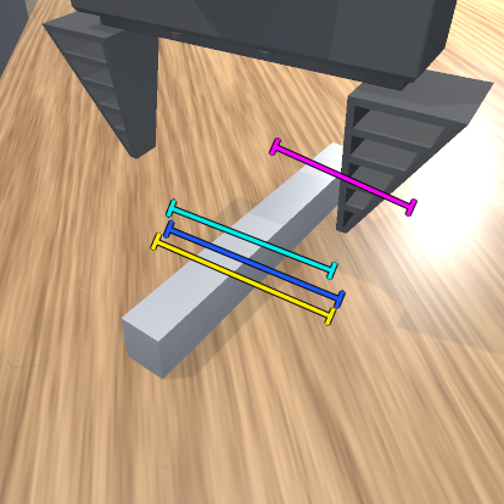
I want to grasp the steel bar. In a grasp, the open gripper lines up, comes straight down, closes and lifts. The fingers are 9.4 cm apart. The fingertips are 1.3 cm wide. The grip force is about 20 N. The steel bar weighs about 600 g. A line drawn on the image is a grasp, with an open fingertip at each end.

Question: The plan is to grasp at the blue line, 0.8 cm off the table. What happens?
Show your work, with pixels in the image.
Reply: Open fingertips: (168, 229) and (339, 299)
Way in: clear.
The fingers overlap it by 1.5 cm from their tips.
Width at the pads: 2.0 cm
Once gripped, the pads press on it head-on.
Weight: about 600 g
Center of mass: (264, 237), 1.6 cm horizontally from the middle of where it's gripped
The pads can hold that.
Answer: It's held firmly, and lifts cleanly.
